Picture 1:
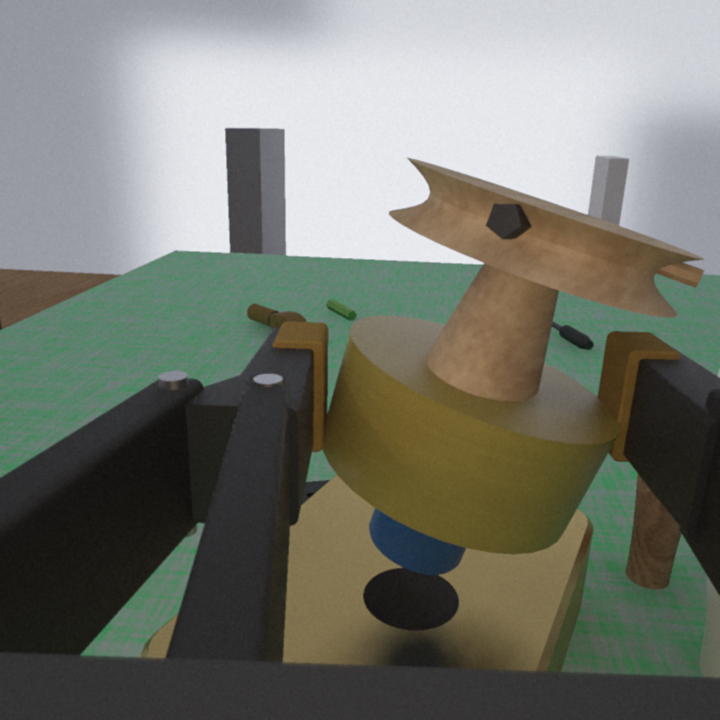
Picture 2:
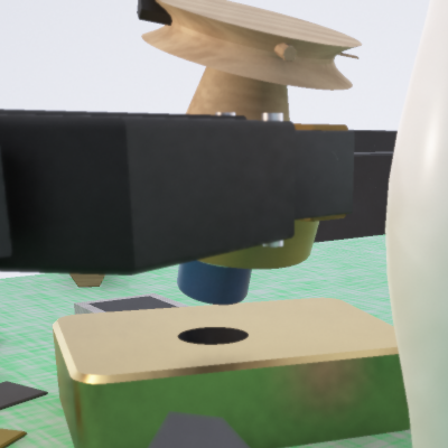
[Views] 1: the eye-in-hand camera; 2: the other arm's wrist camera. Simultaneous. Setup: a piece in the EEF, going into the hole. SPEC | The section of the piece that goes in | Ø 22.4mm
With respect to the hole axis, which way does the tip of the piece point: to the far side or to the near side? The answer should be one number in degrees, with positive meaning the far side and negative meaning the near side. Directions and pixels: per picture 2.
12
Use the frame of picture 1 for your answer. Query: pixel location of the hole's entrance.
x=410, y=596
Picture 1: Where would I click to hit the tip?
x=413, y=543
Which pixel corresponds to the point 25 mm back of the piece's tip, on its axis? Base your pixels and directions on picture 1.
x=451, y=450
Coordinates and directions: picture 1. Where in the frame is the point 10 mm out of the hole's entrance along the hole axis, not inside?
x=413, y=561
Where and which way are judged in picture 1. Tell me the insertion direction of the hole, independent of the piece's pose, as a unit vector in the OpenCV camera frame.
[-0.02, 0.94, 0.34]
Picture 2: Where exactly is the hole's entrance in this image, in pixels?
x=213, y=335
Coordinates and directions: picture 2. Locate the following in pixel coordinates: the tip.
x=211, y=290
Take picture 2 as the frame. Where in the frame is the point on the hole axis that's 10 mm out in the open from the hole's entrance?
x=212, y=304
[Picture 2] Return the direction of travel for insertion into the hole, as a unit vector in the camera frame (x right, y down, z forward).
[-0.02, 0.94, 0.34]
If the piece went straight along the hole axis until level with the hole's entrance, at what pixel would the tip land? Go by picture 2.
x=213, y=335
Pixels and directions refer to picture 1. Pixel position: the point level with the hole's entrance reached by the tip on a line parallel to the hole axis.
x=410, y=596
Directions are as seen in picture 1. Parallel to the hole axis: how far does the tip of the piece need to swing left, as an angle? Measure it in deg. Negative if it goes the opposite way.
-16
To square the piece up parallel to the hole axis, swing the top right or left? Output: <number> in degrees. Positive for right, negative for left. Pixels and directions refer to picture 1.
-16
